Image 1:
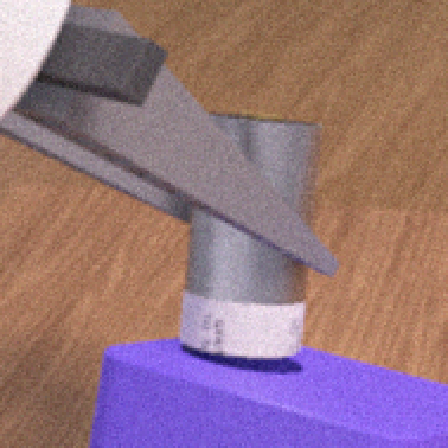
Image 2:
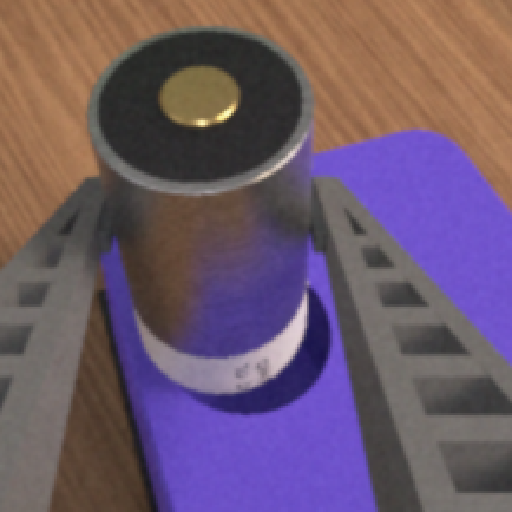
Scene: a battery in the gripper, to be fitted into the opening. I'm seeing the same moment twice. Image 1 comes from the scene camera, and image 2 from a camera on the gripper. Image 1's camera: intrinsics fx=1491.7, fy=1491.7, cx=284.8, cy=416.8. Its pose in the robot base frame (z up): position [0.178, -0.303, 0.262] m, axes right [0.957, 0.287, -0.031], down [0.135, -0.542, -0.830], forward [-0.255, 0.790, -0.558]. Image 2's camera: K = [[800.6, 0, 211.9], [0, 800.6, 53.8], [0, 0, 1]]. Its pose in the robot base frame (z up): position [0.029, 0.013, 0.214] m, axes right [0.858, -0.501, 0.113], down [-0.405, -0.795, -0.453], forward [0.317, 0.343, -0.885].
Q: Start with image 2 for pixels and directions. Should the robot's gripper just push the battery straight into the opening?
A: Not yet. Tilt the battery's back end 2.5 deg to the right and 3.9 deg further from the camera, pivoting on its tip. Shift the battery 4.4 mm to the right and 2.5 mm nearer to the camera. Then push it straight in.
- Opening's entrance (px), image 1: [241, 357]
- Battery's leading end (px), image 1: [240, 345]
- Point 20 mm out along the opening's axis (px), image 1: [254, 285]
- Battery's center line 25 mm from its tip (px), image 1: [248, 254]
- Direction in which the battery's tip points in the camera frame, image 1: [-0.10, 0.97, 0.23]
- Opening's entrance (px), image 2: [244, 329]
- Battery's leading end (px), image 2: [221, 311]
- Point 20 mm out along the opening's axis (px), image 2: [245, 268]
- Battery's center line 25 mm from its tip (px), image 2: [214, 239]
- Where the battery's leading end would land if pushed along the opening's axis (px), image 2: [222, 317]
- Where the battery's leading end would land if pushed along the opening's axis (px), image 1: [238, 353]
